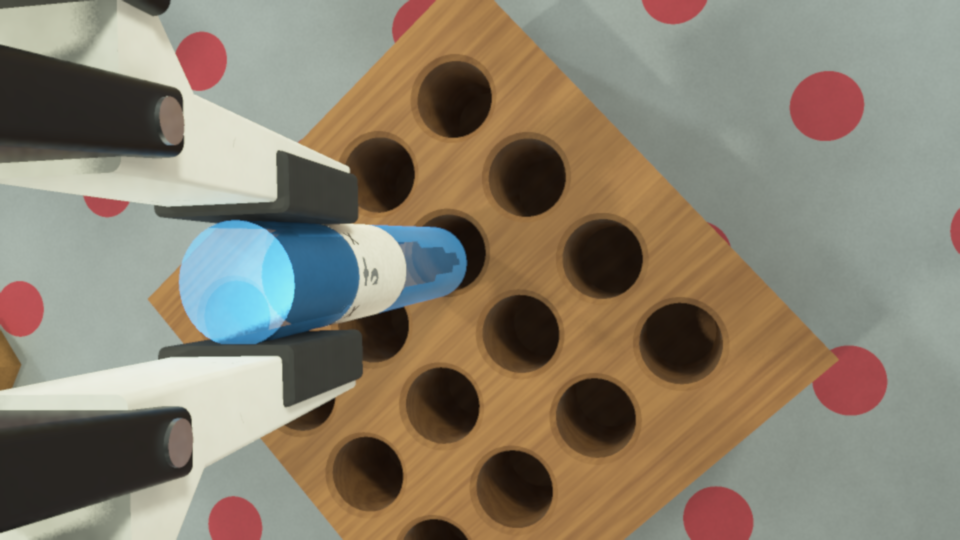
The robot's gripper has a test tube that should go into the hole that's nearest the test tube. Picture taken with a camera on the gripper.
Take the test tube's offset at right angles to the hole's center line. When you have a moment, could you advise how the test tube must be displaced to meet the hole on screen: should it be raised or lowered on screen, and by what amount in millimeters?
Raised, 2.5 mm

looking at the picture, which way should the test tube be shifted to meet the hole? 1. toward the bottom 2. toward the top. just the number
2

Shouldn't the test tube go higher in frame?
Yes

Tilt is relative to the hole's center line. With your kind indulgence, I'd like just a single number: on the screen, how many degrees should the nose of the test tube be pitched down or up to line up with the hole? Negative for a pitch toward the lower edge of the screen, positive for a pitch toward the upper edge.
-2°

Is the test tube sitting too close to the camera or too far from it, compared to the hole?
Too far

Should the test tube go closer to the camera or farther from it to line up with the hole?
Closer

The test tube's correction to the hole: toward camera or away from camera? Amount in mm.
Toward camera, 1.6 mm.
